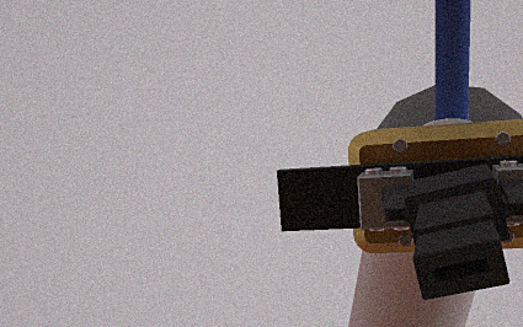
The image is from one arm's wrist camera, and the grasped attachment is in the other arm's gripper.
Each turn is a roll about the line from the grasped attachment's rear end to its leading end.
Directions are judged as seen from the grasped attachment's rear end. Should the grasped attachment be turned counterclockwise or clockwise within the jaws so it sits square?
Counterclockwise

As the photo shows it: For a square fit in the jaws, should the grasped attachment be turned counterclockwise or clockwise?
Clockwise

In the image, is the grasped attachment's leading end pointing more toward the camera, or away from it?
Toward
